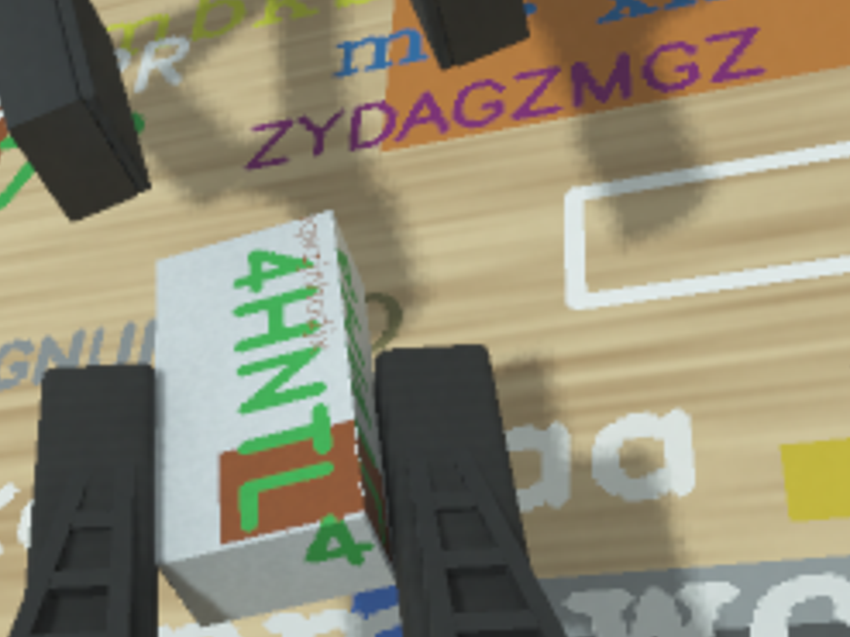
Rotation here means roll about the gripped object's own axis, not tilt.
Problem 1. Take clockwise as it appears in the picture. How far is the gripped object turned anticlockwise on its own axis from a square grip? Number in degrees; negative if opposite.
17
